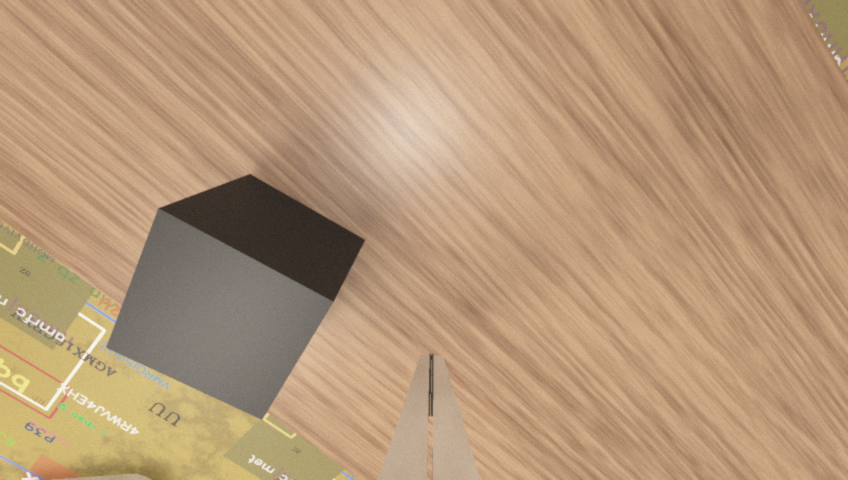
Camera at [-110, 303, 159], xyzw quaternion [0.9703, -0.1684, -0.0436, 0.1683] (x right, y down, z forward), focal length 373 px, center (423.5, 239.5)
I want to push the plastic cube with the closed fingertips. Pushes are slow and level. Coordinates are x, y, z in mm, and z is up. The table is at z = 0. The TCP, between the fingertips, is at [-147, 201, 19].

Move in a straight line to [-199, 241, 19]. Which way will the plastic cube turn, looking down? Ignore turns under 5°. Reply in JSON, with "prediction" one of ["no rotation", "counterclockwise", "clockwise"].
{"prediction": "clockwise"}

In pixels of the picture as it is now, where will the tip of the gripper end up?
[290, 321]

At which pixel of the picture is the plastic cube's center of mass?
[255, 285]

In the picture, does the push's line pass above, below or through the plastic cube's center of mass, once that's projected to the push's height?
Below it

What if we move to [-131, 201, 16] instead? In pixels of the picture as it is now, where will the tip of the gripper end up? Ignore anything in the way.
[465, 347]

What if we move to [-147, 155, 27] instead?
[464, 449]
